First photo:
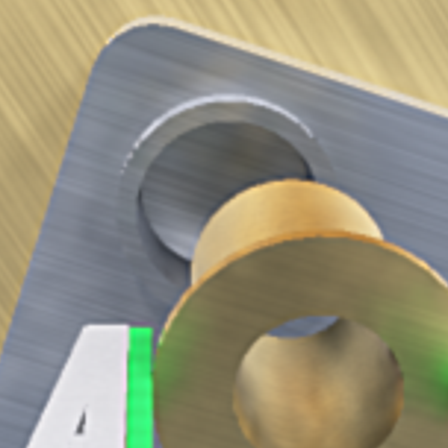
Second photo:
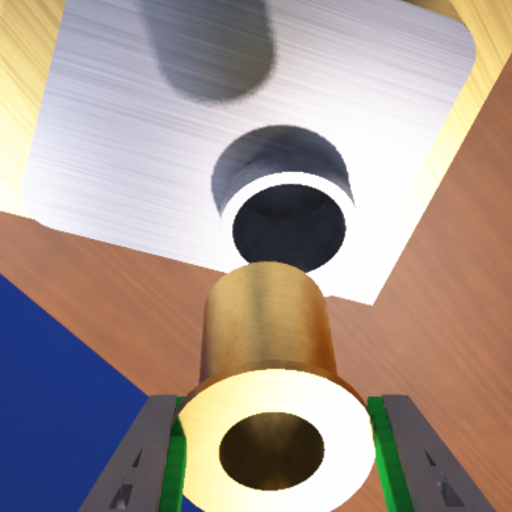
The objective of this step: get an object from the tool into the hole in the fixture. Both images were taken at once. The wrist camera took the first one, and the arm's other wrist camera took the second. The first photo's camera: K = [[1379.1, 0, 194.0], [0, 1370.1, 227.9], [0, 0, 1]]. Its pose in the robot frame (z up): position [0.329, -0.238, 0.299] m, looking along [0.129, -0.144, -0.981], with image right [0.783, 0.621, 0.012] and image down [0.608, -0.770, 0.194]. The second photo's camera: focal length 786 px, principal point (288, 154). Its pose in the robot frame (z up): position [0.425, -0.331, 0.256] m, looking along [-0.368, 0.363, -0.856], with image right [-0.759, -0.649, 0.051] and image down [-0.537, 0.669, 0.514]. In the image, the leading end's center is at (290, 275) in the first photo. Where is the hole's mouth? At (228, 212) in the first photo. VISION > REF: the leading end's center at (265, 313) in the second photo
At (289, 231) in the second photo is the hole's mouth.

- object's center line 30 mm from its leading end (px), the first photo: (316, 383)
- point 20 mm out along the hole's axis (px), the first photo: (235, 243)
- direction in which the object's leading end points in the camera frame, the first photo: [-0.01, -0.30, 0.96]
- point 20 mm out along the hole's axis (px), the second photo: (294, 294)
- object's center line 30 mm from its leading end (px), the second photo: (271, 438)
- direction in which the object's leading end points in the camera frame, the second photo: [-0.05, -0.42, 0.91]
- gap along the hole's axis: 27.5 mm
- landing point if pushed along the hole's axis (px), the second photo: (262, 223)
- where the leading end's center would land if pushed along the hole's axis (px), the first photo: (273, 227)

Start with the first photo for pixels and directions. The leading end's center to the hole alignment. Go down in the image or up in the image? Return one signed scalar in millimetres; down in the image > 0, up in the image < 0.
-2.1

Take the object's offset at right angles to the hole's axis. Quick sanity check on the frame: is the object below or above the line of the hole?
Below

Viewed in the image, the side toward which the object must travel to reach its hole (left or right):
Left

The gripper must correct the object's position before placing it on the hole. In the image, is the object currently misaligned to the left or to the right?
To the right

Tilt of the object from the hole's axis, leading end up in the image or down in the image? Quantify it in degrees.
up, 6 degrees

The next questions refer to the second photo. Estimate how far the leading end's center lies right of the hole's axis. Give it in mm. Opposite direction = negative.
-5.6

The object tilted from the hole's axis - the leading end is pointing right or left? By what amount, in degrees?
0 degrees
